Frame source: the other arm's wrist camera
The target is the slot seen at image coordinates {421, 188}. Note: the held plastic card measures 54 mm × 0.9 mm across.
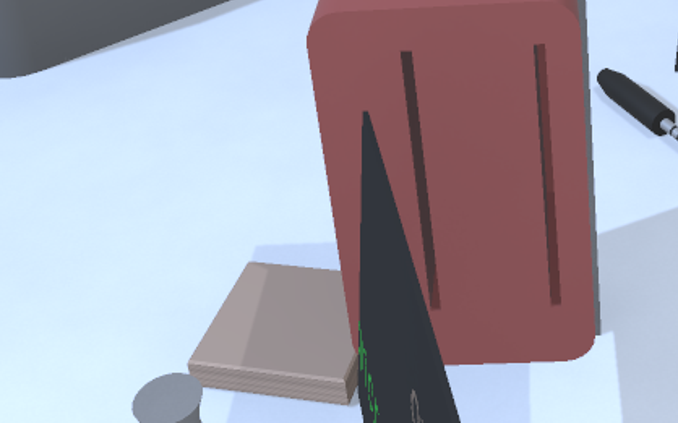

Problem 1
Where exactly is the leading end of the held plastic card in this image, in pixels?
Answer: (362, 257)
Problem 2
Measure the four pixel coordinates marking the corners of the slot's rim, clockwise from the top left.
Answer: (400, 53), (411, 53), (441, 309), (430, 309)
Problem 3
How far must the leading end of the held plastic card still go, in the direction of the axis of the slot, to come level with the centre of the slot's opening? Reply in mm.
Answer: 19 mm
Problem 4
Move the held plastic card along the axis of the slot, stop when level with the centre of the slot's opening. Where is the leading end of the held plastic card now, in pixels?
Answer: (375, 186)
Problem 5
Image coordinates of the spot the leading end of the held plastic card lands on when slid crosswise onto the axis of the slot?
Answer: (413, 259)
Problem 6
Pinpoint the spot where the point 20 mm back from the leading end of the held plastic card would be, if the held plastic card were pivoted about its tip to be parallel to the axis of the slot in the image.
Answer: (346, 348)
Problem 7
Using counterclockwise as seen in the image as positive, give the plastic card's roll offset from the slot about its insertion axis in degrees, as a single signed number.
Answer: -8
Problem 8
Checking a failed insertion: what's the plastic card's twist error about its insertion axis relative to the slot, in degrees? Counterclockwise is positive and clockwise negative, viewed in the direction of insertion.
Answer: -8°
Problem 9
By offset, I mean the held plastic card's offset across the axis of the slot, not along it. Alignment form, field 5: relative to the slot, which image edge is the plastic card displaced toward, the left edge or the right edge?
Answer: Left edge
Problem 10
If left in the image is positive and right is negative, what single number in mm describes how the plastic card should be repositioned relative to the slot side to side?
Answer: -8 mm
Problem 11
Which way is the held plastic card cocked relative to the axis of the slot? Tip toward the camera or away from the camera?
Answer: Away
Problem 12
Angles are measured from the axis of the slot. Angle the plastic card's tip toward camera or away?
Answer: toward
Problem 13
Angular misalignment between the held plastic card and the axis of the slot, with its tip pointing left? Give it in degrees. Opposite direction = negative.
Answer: 15
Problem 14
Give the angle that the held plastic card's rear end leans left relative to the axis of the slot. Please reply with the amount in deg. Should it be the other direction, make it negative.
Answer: -15
